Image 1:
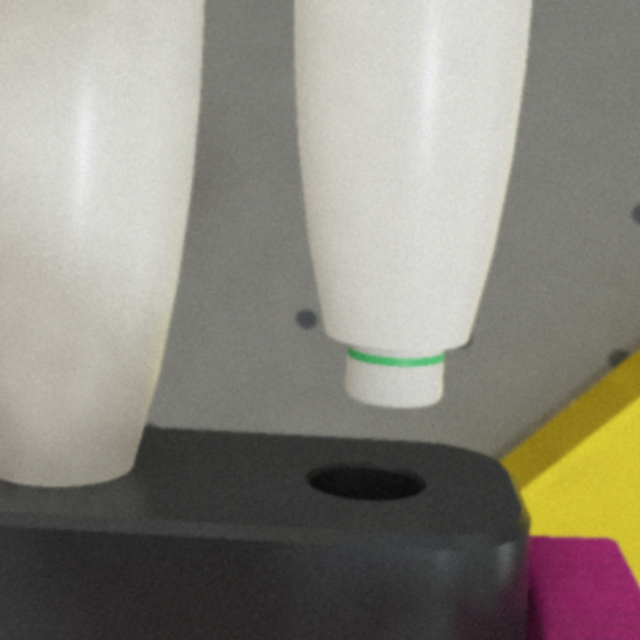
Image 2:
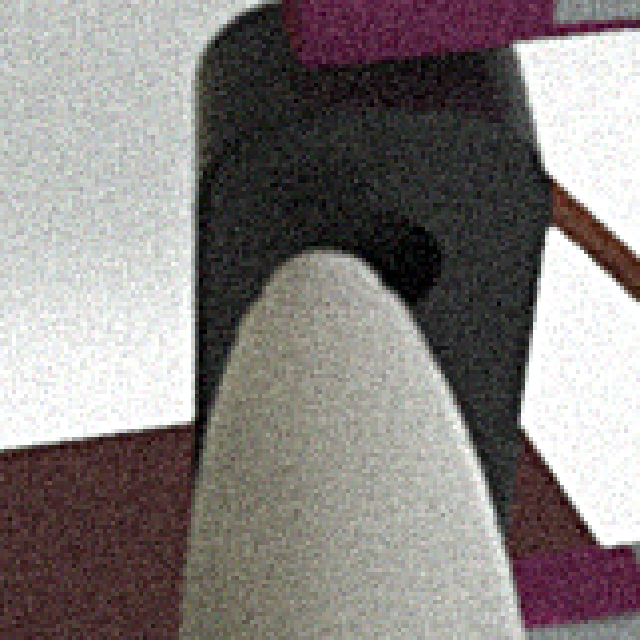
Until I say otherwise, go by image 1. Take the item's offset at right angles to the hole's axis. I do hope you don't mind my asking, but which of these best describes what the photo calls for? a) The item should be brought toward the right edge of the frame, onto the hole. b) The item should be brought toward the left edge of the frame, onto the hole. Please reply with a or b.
b

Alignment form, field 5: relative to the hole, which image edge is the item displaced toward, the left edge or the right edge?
Right edge

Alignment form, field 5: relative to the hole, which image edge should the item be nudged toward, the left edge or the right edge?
Left edge

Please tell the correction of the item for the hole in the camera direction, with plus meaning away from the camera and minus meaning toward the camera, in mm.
-4.2 mm

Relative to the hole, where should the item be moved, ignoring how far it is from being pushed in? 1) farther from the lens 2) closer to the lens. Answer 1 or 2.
2
